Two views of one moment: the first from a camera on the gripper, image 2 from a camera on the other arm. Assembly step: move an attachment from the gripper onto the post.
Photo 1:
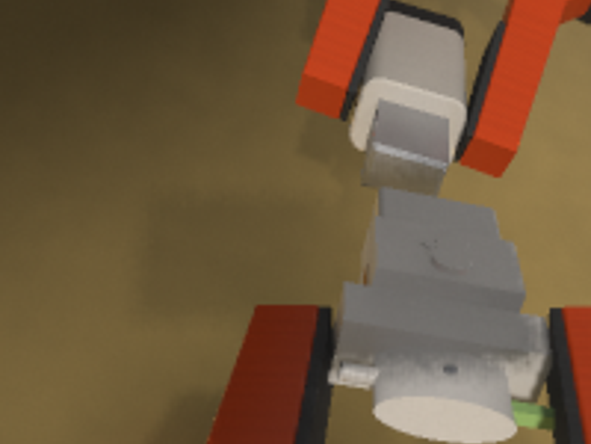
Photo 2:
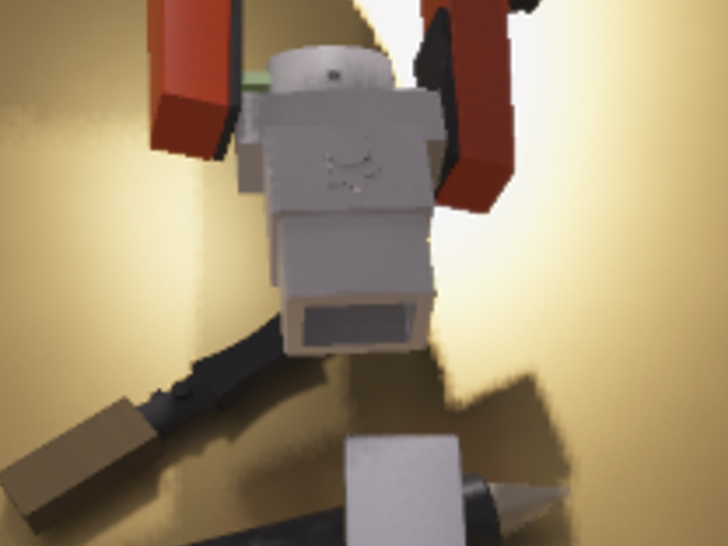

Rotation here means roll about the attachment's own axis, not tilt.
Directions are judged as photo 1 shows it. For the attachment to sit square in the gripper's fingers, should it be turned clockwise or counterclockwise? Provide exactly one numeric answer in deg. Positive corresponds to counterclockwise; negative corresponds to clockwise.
+14
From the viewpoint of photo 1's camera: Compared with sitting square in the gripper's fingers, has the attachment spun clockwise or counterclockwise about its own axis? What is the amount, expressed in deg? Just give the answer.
clockwise, 14 degrees
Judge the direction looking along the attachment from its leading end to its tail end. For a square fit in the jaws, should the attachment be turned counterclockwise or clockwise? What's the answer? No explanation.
clockwise
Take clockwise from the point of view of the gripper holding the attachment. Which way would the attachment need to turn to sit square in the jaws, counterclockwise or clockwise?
counterclockwise
